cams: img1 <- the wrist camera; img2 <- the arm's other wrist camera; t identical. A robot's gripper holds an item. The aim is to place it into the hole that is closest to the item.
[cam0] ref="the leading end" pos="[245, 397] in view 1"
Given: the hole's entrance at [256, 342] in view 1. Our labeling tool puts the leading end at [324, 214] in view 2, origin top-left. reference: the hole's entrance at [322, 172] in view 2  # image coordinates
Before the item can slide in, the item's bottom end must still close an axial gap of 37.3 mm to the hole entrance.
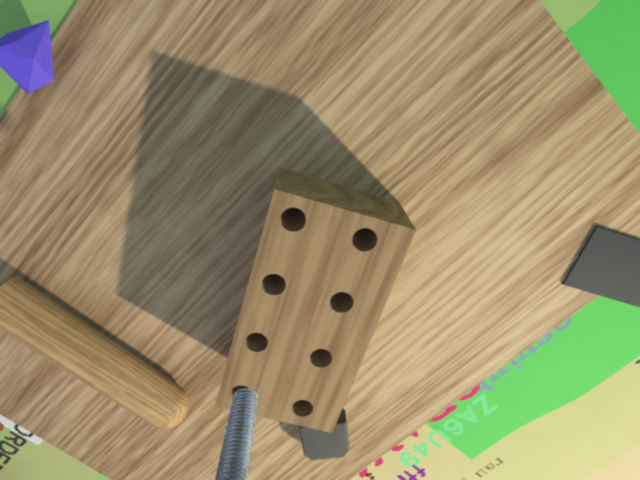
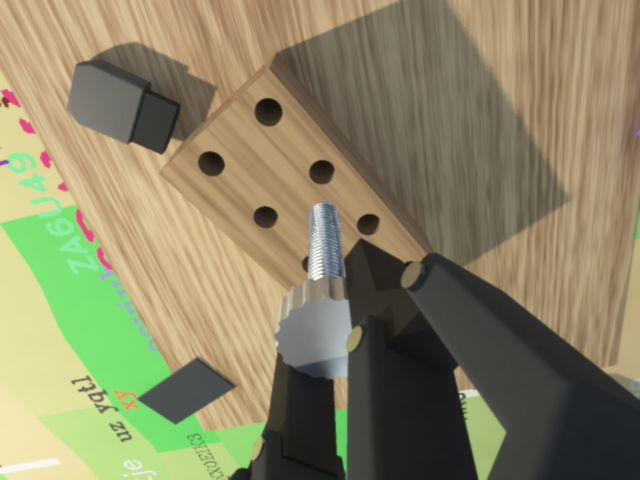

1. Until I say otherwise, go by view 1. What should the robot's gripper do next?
It's lined up and straight, so guide it straight in.
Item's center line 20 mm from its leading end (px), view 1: [238, 437]
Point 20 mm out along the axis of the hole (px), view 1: [251, 369]
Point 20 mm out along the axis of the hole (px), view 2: [323, 192]
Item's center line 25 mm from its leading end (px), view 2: [325, 254]
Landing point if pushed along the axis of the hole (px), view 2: [322, 172]
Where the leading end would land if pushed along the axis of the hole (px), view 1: [256, 342]
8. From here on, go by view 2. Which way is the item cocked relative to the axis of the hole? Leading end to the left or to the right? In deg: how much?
0 degrees
